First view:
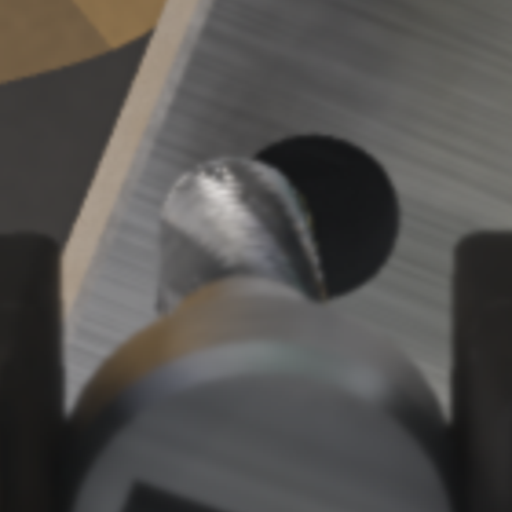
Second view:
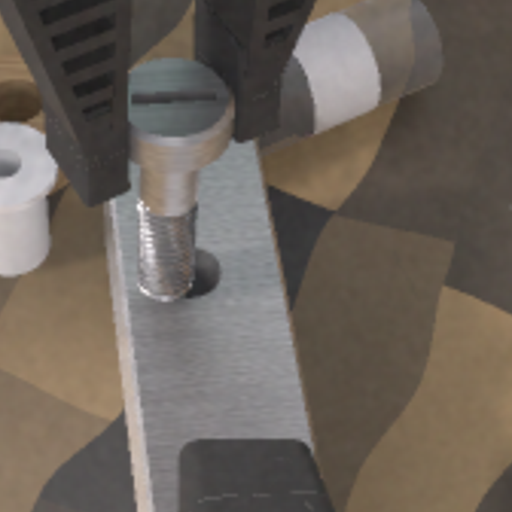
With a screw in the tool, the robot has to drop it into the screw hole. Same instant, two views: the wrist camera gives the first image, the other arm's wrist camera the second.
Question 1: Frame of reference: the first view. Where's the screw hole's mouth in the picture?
(312, 218)

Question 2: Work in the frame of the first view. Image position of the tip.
(234, 229)

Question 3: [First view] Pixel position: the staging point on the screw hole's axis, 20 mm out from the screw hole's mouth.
(321, 332)

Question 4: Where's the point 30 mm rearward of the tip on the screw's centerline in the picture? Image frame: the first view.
(250, 418)

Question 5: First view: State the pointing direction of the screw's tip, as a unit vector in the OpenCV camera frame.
[-0.04, -0.25, 0.97]

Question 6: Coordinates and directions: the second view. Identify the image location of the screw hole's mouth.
(189, 272)

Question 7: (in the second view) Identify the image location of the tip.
(164, 279)

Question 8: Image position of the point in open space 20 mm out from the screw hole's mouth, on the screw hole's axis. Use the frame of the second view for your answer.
(190, 197)

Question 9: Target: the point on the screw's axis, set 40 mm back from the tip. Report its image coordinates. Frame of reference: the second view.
(172, 118)

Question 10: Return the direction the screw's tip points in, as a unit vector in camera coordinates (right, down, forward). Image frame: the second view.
[0.01, 0.61, 0.79]

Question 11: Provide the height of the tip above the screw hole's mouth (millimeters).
1.3 mm

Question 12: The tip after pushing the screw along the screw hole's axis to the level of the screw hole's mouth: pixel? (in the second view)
(164, 284)

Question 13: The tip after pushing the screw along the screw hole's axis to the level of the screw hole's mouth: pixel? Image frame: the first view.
(234, 222)

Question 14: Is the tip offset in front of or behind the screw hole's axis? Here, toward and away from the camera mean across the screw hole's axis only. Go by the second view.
In front

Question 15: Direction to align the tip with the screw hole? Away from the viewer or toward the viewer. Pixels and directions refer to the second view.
Away

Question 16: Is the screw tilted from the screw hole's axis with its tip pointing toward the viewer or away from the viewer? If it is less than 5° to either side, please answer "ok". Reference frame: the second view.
ok

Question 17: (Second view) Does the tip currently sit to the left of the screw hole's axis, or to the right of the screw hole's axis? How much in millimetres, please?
Left, 4.2 mm

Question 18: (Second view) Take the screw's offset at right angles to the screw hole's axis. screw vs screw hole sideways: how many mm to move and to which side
4.2 mm, right

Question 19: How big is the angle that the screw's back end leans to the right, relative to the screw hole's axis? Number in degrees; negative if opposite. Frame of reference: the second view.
+2

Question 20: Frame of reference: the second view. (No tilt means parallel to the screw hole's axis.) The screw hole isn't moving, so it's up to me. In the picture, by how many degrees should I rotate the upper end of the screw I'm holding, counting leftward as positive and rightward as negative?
2°
